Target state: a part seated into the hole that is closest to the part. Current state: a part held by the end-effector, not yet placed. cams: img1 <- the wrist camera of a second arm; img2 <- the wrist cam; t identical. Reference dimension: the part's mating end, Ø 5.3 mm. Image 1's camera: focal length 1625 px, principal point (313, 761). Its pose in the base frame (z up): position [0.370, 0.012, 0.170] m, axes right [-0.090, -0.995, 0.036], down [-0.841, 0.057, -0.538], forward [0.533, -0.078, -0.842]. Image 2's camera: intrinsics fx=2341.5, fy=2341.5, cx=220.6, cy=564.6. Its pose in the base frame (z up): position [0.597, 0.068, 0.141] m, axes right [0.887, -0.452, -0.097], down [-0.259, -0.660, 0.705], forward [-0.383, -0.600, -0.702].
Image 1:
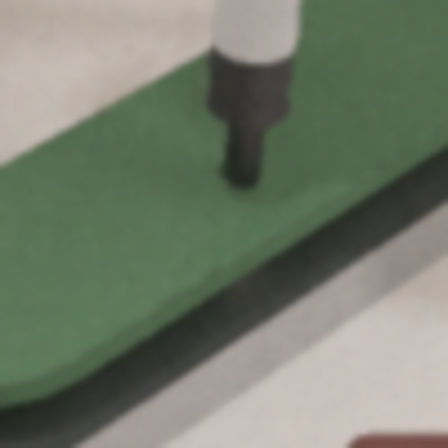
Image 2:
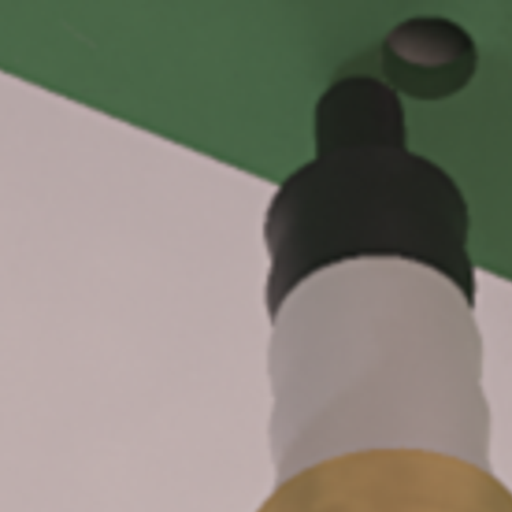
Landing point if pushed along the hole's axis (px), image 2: (359, 87)
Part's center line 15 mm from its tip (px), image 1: (249, 79)
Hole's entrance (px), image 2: (428, 58)
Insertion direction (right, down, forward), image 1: [-0.04, 0.54, 0.84]
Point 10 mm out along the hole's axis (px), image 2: (422, 157)
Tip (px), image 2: (358, 106)
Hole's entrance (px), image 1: (238, 171)
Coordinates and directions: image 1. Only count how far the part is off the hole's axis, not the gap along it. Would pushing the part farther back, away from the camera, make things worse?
No
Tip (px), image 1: (241, 180)
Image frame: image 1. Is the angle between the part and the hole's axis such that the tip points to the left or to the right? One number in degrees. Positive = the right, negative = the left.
-4
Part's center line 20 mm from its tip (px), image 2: (372, 330)
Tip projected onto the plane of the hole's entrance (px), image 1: (242, 192)
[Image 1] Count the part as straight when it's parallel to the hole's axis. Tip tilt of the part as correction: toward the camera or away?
As correction, the tip should be tilted 4° away from the camera.
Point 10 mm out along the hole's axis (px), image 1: (237, 108)
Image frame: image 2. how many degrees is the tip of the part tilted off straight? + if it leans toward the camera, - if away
+2°
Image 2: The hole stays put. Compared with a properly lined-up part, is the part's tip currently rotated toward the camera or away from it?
The tip is rotated 2° toward the camera.
